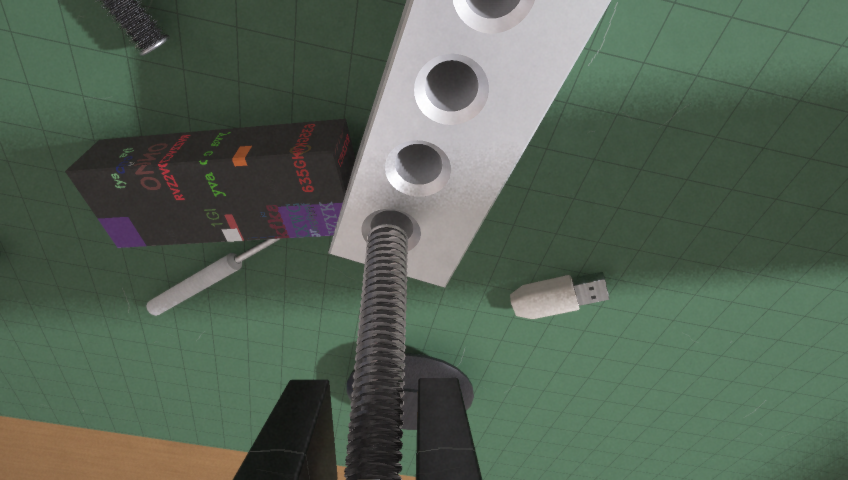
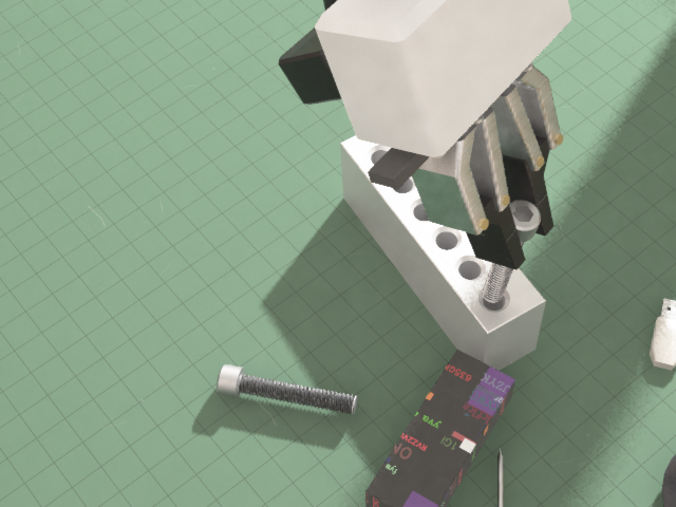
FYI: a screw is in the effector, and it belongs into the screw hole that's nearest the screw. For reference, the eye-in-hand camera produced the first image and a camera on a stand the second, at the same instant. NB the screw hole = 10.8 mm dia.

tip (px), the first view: (387, 237)
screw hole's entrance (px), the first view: (391, 232)
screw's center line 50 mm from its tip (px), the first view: (374, 446)
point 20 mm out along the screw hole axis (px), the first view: (381, 291)
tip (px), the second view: (492, 294)
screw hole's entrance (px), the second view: (494, 298)
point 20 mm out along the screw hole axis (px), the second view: (497, 275)
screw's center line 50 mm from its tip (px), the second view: (514, 236)
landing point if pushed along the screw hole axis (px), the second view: (491, 297)
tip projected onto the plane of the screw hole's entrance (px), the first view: (389, 228)
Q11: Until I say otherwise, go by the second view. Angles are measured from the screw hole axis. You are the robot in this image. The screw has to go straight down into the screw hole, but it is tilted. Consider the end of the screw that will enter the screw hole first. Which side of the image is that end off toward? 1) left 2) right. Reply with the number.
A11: 1
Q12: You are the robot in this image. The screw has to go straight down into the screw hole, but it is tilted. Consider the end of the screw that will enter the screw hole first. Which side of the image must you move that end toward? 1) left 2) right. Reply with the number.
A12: 2
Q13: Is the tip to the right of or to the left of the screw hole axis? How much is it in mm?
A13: left, 1 mm
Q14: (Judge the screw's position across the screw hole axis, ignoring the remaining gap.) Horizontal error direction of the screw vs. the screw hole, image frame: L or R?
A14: L
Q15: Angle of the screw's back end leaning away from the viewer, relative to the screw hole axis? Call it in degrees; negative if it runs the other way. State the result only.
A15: 0
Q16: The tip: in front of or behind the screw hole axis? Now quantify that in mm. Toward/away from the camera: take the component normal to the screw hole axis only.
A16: 0 mm
